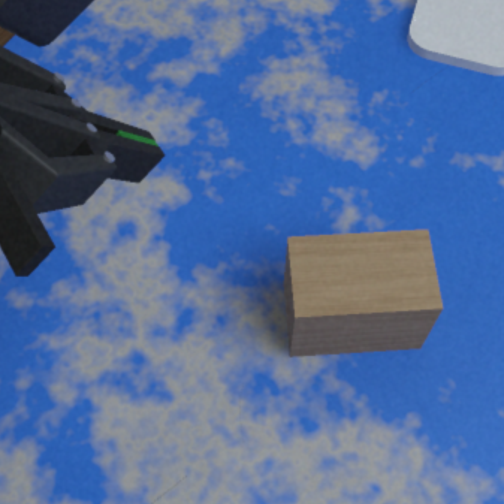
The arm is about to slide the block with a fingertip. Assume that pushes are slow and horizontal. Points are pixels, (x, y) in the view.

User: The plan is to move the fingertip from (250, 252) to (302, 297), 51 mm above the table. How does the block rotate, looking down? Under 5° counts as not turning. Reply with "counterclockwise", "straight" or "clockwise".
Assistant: counterclockwise
